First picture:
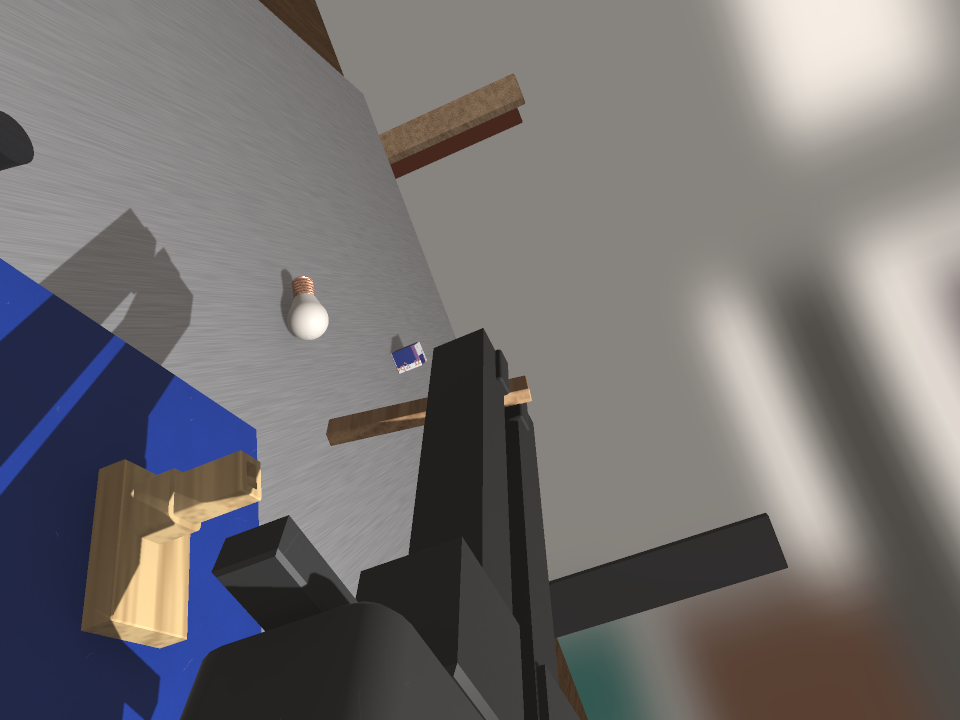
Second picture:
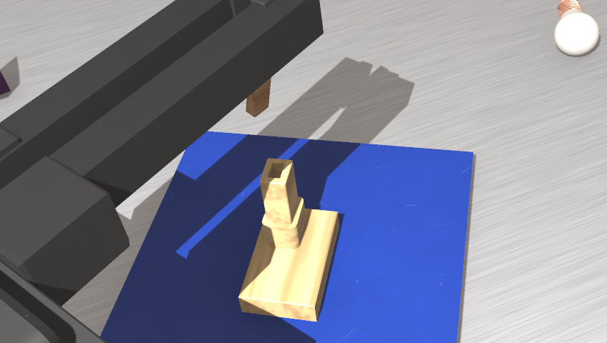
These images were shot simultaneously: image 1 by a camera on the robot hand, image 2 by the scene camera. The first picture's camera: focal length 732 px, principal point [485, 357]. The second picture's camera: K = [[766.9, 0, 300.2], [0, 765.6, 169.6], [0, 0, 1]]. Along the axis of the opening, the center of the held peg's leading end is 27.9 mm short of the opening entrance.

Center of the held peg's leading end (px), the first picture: [329, 432]
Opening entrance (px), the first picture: [251, 474]
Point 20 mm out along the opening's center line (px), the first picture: [312, 452]
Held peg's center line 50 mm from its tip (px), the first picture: [504, 393]
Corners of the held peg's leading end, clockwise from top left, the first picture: [328, 419], [333, 431], [330, 446], [325, 434]
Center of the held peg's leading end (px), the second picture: [257, 109]
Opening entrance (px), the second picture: [276, 170]
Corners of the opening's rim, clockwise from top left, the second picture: [272, 162], [284, 163], [279, 178], [267, 177]
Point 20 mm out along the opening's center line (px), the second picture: [269, 130]
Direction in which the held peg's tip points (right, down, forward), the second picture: [-0.09, 0.65, 0.76]
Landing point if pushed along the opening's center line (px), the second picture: [267, 166]
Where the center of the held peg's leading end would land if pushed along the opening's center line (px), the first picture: [243, 465]
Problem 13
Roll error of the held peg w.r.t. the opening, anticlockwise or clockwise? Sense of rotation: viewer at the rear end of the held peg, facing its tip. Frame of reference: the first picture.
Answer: Clockwise
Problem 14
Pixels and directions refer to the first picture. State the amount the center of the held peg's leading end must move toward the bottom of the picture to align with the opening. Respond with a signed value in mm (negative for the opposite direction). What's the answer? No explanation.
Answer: 3
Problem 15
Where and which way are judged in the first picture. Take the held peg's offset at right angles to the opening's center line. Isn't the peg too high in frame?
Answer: Yes
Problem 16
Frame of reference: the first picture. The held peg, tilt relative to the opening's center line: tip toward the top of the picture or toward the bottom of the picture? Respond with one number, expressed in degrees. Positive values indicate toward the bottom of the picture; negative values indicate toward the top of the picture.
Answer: -8.0
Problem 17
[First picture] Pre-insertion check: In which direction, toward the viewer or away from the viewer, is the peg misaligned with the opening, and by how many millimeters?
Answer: Toward the viewer, 2 mm
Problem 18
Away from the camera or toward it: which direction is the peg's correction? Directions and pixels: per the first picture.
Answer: Away from the camera.
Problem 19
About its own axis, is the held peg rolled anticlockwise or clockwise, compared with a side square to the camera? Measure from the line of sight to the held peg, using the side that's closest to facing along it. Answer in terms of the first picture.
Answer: Anticlockwise
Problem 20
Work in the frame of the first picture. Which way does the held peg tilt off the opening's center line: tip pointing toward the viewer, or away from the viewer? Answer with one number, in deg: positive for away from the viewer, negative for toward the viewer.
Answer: -8.5
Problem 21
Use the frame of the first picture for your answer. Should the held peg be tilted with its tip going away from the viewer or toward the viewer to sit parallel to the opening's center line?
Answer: Away
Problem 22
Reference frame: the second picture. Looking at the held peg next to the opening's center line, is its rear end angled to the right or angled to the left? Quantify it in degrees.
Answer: Right, 10.0°
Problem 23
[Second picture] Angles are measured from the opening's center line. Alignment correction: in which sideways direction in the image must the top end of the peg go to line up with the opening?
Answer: Left
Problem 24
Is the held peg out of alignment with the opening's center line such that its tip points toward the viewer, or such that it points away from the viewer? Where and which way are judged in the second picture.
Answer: Away
